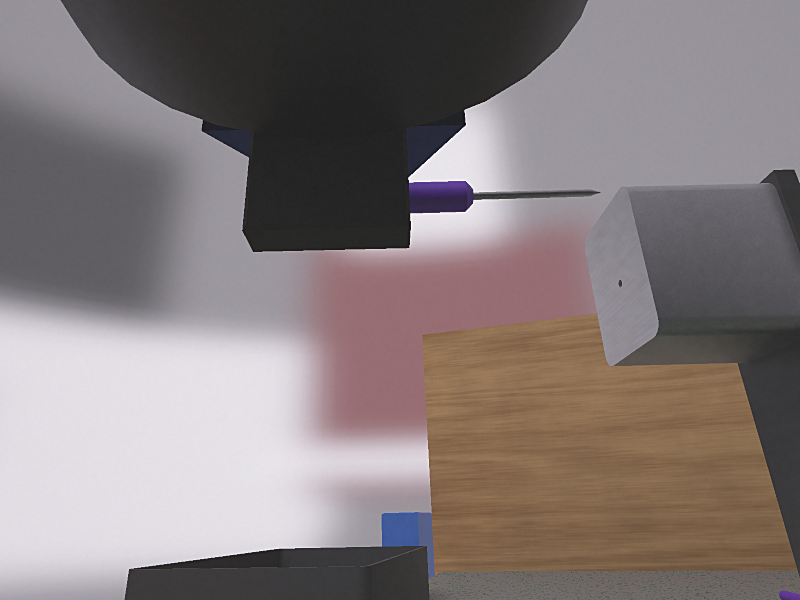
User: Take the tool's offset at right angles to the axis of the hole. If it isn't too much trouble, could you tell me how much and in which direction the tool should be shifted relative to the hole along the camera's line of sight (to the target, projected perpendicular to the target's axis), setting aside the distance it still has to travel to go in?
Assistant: 16.9 mm away from the camera

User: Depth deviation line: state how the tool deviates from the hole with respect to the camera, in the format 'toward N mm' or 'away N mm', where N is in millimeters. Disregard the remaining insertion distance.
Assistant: toward 16.9 mm

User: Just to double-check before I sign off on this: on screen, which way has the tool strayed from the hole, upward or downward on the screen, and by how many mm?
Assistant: Upward, 26.7 mm

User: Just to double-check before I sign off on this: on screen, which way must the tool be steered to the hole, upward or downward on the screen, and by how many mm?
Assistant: Downward, 26.7 mm
